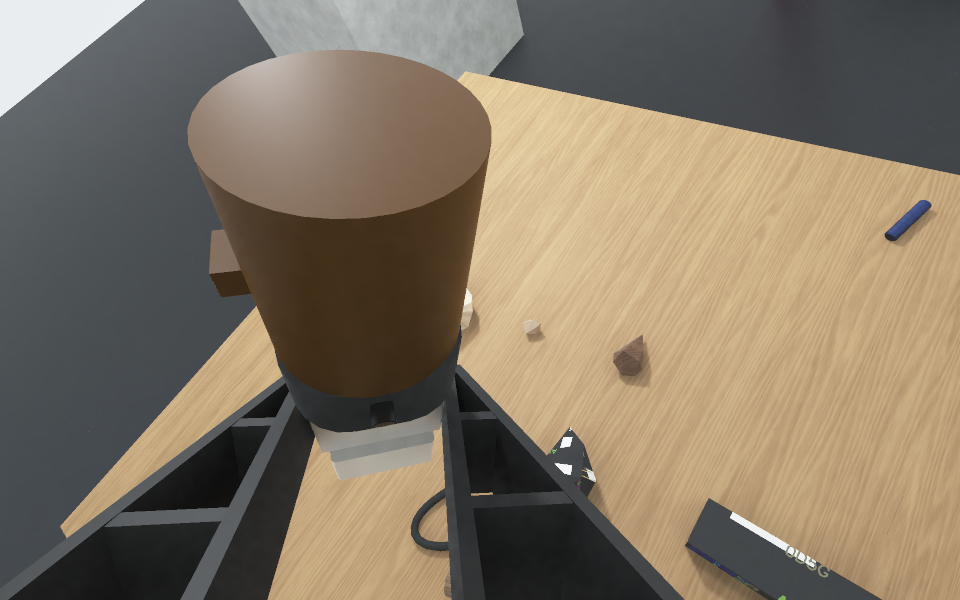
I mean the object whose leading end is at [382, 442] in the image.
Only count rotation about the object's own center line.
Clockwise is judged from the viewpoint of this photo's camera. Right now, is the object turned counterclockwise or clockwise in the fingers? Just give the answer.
counterclockwise
